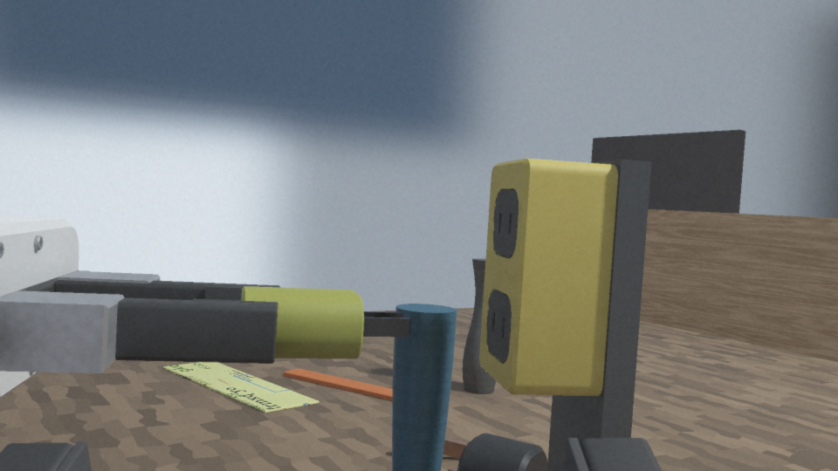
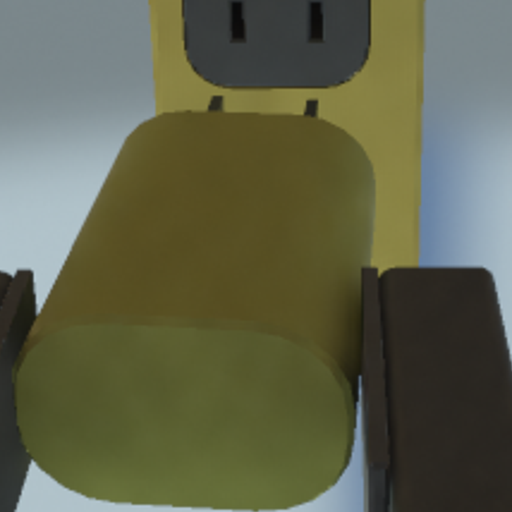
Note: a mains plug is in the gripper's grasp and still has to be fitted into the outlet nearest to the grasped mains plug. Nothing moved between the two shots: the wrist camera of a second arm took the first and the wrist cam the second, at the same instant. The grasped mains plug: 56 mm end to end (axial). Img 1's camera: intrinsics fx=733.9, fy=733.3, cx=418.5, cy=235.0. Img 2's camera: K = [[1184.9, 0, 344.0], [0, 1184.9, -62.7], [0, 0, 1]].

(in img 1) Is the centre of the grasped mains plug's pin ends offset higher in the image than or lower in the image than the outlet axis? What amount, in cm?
0.1 cm lower
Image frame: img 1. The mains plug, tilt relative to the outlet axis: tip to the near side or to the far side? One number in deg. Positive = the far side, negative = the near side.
5
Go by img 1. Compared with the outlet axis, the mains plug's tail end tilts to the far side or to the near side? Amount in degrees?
5° to the near side
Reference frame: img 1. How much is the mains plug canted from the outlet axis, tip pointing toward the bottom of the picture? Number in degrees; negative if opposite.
-1
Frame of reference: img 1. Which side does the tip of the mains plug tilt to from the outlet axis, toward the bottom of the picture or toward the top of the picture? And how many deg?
1° up
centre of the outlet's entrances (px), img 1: (498, 325)
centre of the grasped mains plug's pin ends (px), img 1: (405, 324)
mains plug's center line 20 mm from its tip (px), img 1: (349, 323)
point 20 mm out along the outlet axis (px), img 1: (443, 323)
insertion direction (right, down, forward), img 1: [0.98, 0.05, 0.17]
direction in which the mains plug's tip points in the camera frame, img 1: [0.97, 0.05, 0.26]
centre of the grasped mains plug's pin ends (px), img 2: (266, 117)
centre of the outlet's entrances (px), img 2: (276, 21)
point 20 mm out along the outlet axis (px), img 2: (270, 77)
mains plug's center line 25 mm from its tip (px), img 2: (236, 223)
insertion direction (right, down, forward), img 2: [-0.01, -0.34, 0.94]
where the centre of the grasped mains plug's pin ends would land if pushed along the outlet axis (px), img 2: (276, 16)
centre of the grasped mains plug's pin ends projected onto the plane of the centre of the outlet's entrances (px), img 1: (497, 327)
